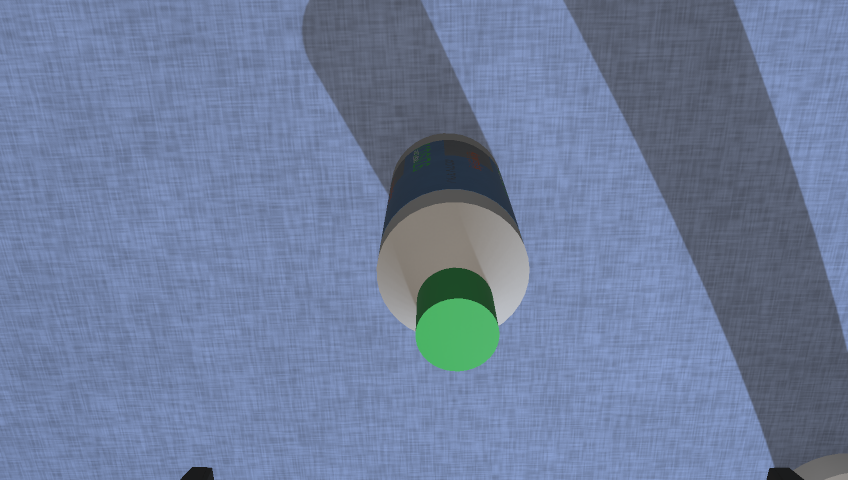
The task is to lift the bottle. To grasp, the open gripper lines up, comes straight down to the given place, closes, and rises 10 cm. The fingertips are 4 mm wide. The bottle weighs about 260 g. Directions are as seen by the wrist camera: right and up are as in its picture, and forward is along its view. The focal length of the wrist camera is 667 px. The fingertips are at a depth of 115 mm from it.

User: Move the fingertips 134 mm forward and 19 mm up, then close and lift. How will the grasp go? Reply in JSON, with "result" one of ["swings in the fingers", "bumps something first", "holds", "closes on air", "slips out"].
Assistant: {"result": "holds"}

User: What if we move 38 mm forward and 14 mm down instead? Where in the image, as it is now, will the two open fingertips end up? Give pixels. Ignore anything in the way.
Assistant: (265, 477) and (681, 478)

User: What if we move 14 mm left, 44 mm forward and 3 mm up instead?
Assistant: (214, 397) and (613, 398)

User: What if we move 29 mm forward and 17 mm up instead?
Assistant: (256, 348) and (697, 348)

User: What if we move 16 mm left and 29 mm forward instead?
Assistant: (180, 429) and (622, 430)

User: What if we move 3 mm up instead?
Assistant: (214, 461) and (766, 461)
